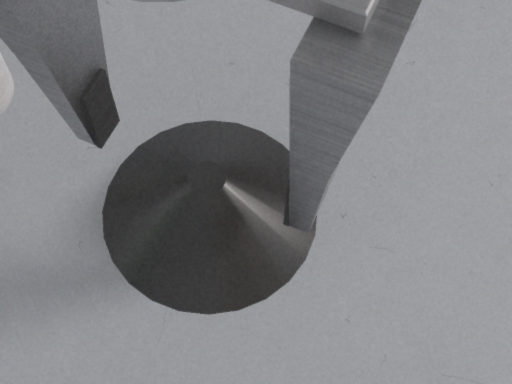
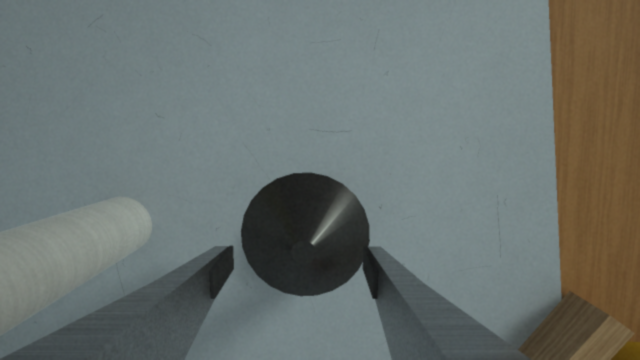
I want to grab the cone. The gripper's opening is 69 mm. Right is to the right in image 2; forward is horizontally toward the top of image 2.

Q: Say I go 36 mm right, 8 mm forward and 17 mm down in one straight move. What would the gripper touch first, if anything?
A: The cone
